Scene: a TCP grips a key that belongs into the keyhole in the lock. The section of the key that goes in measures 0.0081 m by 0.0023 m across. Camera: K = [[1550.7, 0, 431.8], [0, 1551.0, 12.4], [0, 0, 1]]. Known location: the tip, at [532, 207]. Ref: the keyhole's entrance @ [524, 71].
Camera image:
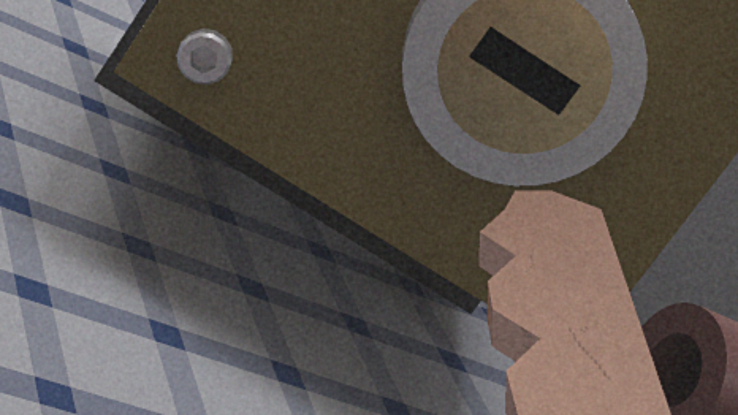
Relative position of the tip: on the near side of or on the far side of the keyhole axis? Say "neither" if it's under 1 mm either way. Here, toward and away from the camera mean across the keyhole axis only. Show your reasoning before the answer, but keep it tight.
Tip at [532, 207], keyhole at [524, 71]
Gap along the axis ≈ 23.6 mm
Pushed straight in, it lands at [512, 95]
Its miss has a component of 21.5 px to the far side
Scale that way ≈ 11.82 px/mm
Offset = 21.5 / 11.82 = 1.8 mm
So: Far side
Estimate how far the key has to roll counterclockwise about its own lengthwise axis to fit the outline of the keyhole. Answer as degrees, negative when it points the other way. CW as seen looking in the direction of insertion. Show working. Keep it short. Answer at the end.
Across its tip, its midline runs from [514, 207] to [551, 207]
Matched to the keyhole, that would run from [517, 197] to [547, 216]
So it's rolled about 33° counterclockwise
So: -33
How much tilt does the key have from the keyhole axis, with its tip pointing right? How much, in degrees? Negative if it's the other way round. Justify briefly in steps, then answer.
Tip at [532, 207]
20 mm back along its center line: [568, 357]
If it were straight, that would be at [558, 349]
The difference has a component of 8.2 px right
At about 18.66 px/mm, that's 8.2 / 18.66 = 0.4 mm
Its tail end leans asin(0.4 / 20) = 1° that way, so its tip points left
So: -1
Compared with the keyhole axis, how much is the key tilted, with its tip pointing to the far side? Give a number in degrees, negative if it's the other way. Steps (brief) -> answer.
Tip at [532, 207]
20 mm back along its center line: [568, 357]
If it were straight, that would be at [558, 349]
The difference has a component of 9.1 px to the far side
At about 16.91 px/mm, that's 9.1 / 16.91 = 0.5 mm
Its tail end leans asin(0.5 / 20) = 1° that way, so its tip points to the near side
So: -1
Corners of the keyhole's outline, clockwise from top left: [490, 25], [581, 85], [558, 115], [468, 56]
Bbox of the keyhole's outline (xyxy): [468, 25, 581, 115]
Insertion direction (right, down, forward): [-0.01, -0.26, 0.97]
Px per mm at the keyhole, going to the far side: 11.9
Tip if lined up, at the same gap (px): [547, 178]
